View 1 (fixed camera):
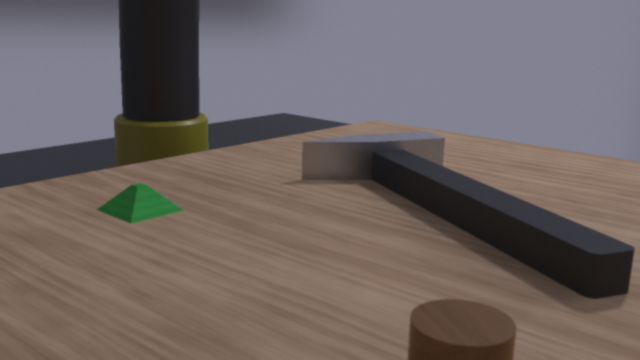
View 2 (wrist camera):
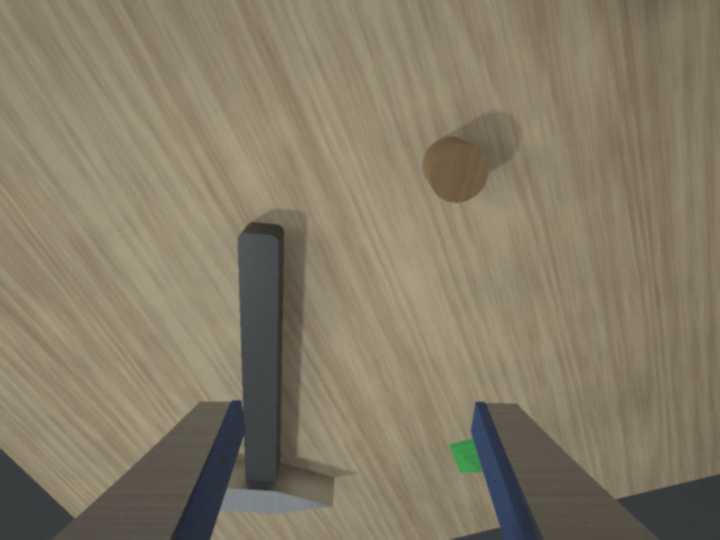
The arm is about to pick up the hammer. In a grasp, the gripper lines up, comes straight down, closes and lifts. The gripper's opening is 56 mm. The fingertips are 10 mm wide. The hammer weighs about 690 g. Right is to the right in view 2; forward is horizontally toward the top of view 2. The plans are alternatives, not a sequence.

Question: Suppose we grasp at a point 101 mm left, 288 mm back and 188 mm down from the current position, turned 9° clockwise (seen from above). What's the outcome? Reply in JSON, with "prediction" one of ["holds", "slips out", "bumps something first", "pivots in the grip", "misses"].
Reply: {"prediction": "misses"}

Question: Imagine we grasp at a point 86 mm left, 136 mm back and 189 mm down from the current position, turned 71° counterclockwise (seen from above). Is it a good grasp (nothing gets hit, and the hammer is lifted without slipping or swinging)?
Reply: No
